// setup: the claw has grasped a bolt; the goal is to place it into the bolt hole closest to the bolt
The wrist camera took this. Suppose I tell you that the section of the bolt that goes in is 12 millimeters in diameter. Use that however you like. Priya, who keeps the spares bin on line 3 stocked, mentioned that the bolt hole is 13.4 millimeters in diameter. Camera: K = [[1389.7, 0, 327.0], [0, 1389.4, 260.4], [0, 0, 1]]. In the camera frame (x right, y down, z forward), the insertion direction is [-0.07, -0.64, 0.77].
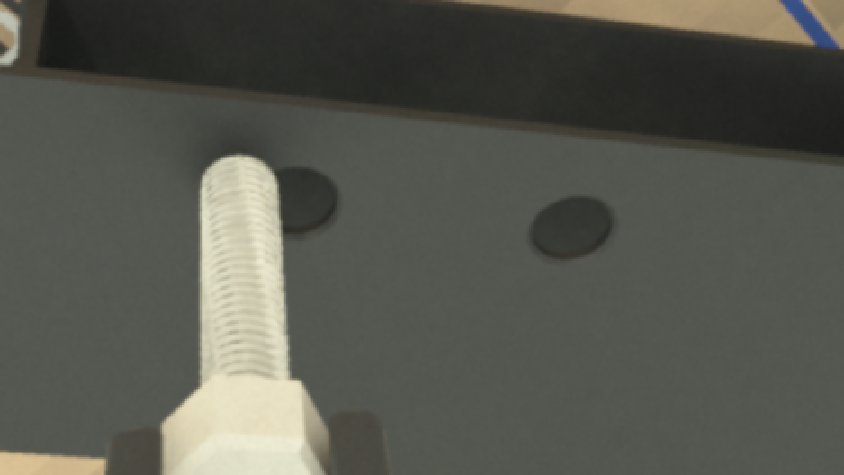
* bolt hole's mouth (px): [295, 204]
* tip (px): [238, 184]
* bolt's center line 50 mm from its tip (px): [246, 416]
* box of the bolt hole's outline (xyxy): [253, 170, 337, 237]
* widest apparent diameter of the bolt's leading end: 74 px
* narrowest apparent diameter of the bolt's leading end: 59 px
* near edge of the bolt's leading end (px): [236, 154]
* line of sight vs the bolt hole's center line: 38 degrees
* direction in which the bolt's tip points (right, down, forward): [-0.07, -0.64, 0.77]
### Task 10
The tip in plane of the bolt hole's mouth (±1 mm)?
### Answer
yes
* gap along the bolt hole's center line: 0 mm
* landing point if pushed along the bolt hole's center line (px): [238, 184]
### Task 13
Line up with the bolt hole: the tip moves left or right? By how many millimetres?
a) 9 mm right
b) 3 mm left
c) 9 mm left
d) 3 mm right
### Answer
a
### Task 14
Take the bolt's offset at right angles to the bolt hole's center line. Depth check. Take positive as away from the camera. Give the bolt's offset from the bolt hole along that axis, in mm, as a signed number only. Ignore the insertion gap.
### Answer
-5
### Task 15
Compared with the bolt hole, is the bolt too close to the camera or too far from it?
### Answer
Too close
